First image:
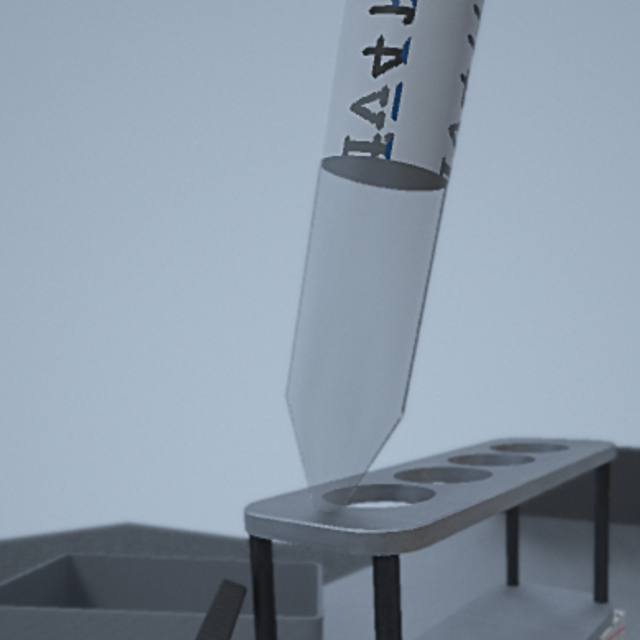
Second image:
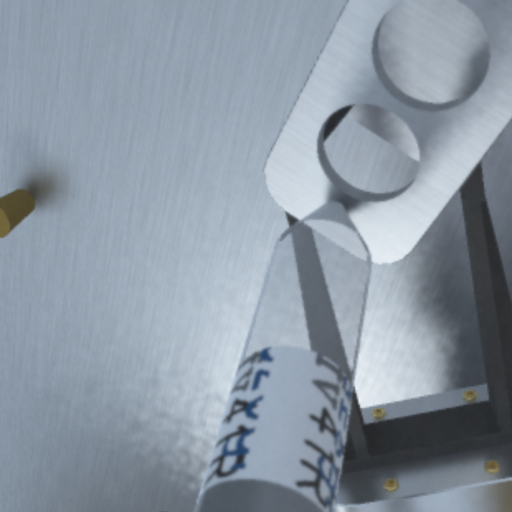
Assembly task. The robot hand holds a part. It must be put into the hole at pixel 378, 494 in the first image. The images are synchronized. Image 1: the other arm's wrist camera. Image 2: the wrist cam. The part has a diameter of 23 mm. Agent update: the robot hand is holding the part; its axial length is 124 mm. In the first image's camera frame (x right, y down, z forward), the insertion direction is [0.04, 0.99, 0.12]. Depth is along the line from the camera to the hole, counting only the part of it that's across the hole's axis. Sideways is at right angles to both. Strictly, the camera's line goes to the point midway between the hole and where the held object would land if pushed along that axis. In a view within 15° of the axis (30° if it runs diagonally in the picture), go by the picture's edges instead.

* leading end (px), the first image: [327, 507]
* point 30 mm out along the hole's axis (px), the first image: [373, 357]
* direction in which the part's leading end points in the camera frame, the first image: [-0.16, 0.96, 0.22]
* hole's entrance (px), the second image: [367, 154]
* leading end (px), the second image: [333, 210]
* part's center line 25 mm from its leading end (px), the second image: [319, 272]
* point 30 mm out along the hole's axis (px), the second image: [321, 218]
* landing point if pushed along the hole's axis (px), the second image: [334, 209]
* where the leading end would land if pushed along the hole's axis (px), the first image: [327, 511]
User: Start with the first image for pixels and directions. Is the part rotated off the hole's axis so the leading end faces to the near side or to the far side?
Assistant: far side
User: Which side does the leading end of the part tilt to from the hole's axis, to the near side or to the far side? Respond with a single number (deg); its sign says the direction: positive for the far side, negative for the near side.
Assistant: +5
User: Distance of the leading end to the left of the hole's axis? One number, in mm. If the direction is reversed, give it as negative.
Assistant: +11
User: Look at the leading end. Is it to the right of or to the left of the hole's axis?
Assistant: left
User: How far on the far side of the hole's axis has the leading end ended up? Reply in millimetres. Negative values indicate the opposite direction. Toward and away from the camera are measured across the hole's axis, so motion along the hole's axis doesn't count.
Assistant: -15
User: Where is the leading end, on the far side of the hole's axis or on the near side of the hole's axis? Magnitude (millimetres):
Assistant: near side, 15 mm
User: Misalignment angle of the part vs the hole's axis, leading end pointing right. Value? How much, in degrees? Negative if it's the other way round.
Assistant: -12
